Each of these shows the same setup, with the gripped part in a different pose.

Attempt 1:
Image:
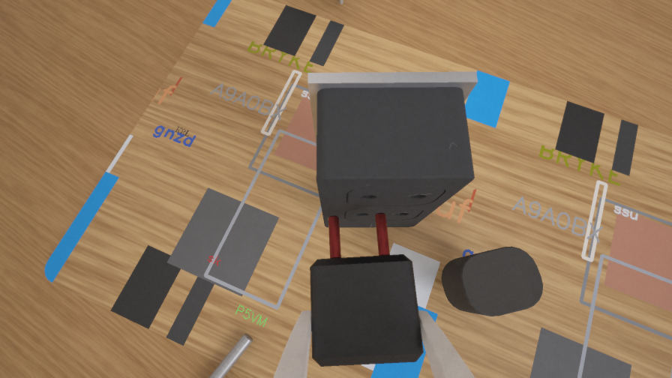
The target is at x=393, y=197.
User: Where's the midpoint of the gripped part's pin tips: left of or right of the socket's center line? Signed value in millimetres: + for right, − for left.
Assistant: -14.6
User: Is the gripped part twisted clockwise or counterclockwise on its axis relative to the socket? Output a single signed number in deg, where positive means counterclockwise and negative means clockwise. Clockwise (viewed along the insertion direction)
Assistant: 2

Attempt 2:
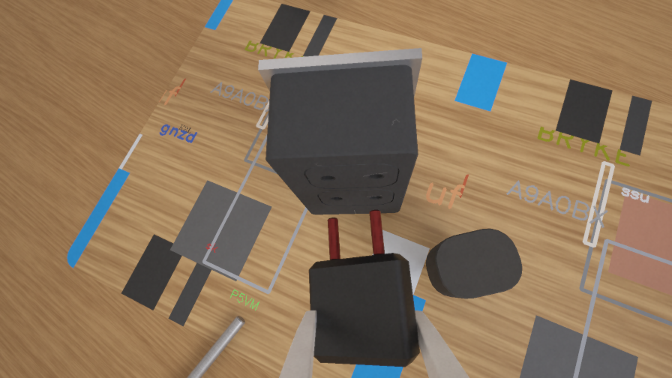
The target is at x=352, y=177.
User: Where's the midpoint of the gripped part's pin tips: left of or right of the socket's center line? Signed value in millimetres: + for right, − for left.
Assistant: 0.2
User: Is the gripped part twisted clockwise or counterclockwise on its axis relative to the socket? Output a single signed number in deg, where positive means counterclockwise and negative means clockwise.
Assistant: 23

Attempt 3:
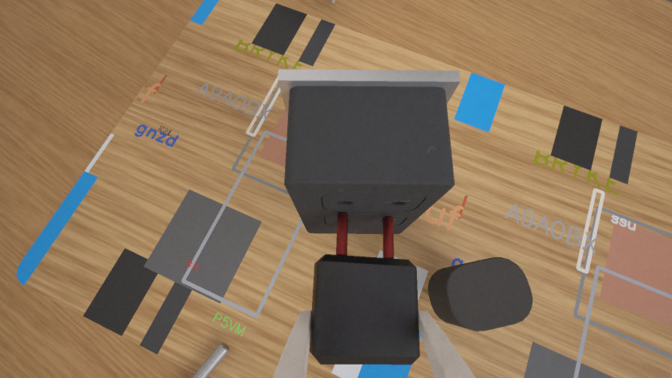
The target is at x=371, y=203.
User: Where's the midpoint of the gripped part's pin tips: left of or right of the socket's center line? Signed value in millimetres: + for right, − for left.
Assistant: -2.2
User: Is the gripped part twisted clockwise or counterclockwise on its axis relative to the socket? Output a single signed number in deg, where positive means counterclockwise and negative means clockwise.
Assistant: -12

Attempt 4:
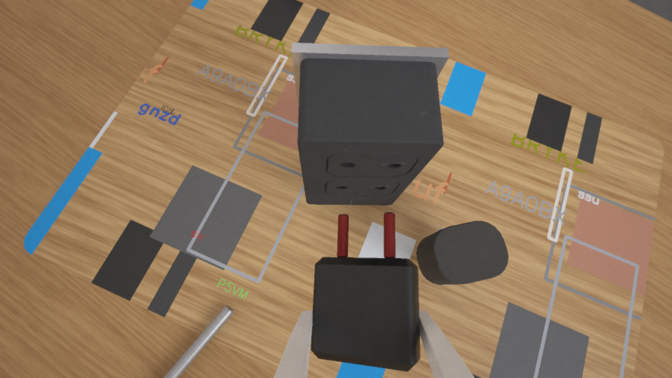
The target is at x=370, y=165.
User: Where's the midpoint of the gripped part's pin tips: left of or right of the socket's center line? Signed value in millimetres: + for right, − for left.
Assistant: -2.4
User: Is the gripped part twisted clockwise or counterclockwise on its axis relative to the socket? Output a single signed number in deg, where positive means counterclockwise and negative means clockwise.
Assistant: 26

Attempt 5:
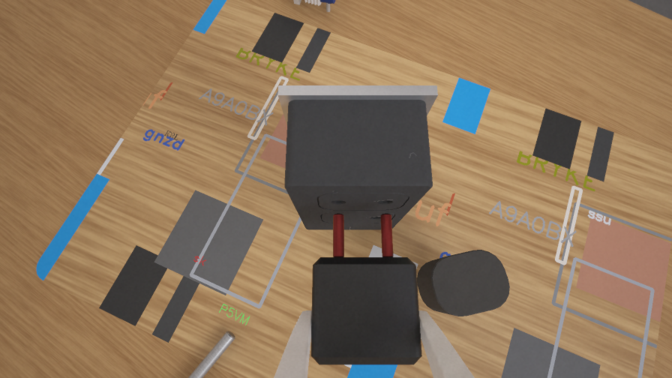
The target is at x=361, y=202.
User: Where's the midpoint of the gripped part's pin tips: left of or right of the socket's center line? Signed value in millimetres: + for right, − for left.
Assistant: 0.0
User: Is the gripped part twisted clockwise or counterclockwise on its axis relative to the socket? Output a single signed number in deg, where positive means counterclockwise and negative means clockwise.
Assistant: 0

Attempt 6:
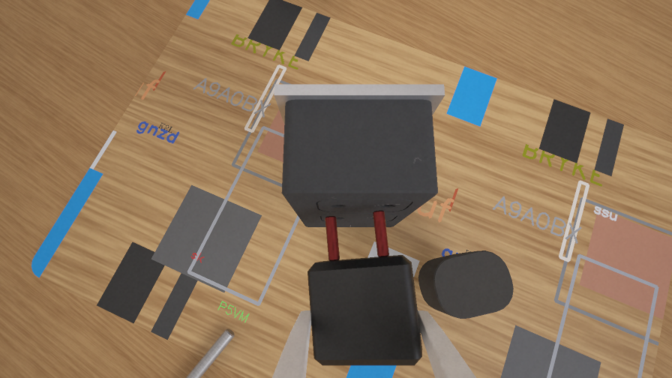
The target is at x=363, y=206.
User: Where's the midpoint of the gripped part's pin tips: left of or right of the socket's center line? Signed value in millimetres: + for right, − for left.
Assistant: -3.6
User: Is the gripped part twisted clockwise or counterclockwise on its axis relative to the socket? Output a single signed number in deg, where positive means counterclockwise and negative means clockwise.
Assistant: 15
